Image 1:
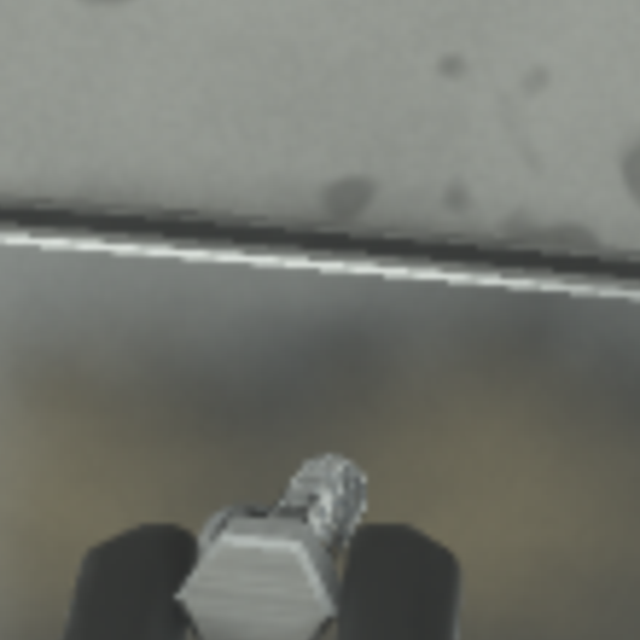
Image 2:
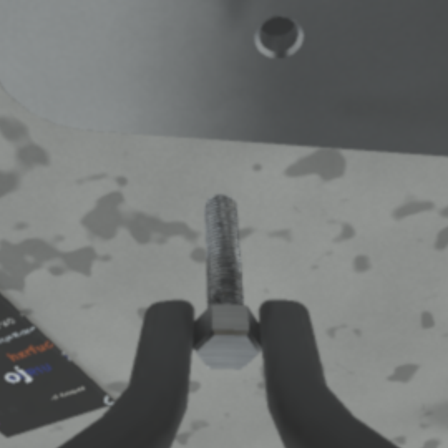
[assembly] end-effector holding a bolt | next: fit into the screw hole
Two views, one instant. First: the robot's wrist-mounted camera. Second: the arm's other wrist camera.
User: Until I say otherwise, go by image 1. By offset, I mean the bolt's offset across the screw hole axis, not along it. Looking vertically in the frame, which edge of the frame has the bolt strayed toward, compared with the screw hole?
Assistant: The top edge
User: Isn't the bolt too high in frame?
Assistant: Yes
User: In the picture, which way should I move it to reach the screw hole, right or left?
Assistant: left
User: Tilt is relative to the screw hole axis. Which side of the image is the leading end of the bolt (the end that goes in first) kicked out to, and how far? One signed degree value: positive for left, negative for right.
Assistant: -2°
